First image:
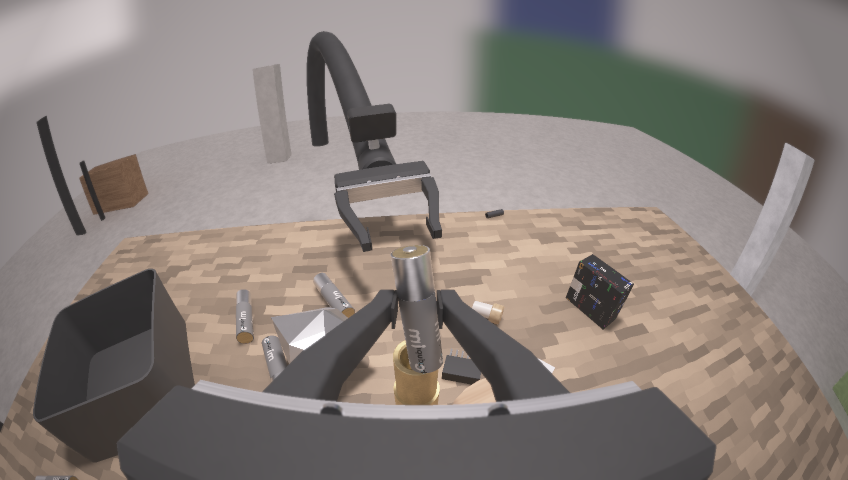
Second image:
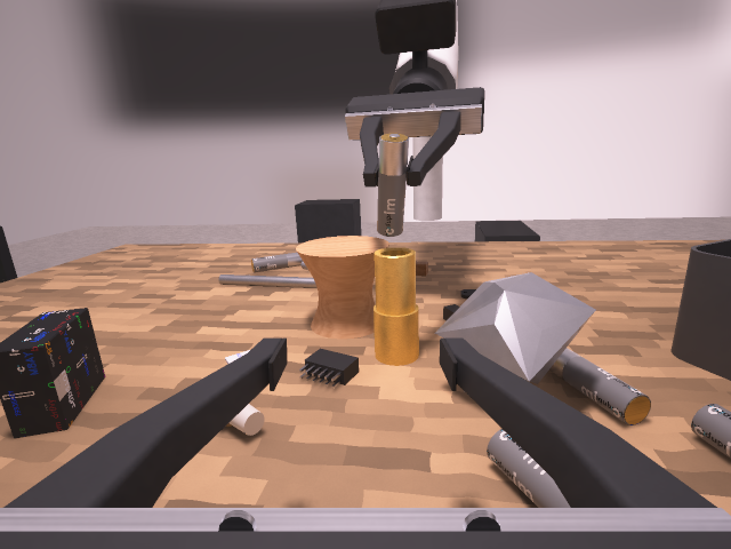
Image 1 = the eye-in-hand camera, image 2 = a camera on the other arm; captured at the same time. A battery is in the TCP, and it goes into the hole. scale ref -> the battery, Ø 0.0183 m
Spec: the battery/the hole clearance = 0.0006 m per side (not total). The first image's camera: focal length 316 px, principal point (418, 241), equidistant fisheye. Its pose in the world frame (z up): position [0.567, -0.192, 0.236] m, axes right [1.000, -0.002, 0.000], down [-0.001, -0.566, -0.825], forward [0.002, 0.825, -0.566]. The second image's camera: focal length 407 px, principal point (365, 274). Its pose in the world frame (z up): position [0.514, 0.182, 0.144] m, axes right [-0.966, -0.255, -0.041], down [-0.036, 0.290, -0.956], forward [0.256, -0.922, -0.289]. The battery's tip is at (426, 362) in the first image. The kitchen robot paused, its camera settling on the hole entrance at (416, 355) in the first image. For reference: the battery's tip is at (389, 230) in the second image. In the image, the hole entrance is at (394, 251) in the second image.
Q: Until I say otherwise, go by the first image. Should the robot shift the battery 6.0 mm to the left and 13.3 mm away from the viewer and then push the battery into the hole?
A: Not yet. Tilt the battery's rear end 7 degrees to the right and 17 degrees toward the viewer, pivoting on its lower end. Then make that move, and slide it straight in.

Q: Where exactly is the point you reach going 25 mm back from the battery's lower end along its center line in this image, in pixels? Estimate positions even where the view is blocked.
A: (420, 325)

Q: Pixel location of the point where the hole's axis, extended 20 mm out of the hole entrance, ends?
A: (415, 335)

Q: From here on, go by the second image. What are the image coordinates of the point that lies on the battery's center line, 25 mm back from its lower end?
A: (391, 197)

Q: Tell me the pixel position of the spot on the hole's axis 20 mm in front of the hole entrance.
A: (394, 222)

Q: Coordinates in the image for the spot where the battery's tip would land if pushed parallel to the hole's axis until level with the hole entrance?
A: (390, 247)

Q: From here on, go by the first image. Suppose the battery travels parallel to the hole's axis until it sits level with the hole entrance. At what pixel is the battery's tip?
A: (426, 374)
